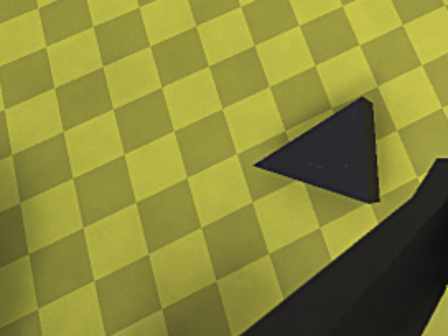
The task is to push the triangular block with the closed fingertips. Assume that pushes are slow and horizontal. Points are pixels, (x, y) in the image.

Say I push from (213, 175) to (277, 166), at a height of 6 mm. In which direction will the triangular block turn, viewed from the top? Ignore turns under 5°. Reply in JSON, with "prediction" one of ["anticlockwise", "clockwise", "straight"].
{"prediction": "straight"}
